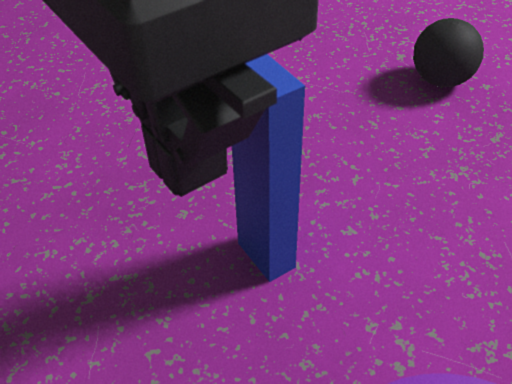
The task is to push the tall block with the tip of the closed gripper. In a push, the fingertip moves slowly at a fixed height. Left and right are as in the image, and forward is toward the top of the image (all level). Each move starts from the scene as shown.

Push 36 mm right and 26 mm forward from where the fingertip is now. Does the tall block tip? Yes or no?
Yes

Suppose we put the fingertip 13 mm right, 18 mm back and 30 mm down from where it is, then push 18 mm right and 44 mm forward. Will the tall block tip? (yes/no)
yes
